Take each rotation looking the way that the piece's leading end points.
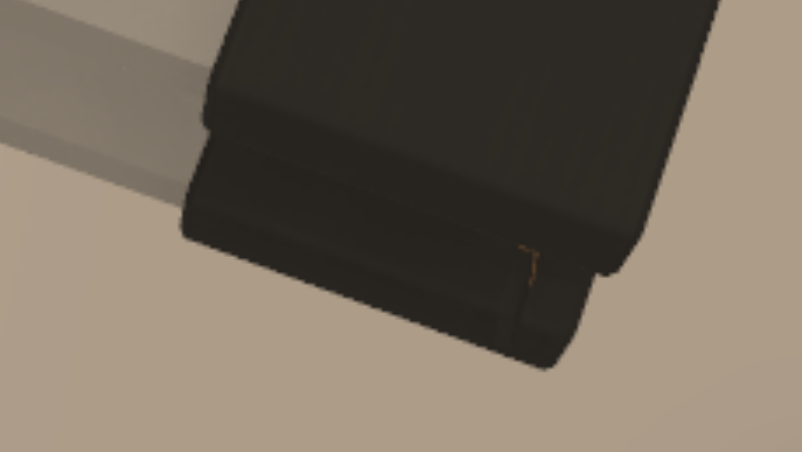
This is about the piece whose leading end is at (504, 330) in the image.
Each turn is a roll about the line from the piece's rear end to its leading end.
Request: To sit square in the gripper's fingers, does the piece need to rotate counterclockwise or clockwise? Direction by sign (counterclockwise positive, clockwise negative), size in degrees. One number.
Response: 10
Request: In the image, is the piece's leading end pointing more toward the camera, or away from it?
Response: Toward
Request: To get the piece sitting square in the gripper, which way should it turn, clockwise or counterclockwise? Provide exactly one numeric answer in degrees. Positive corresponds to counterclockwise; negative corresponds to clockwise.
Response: 10
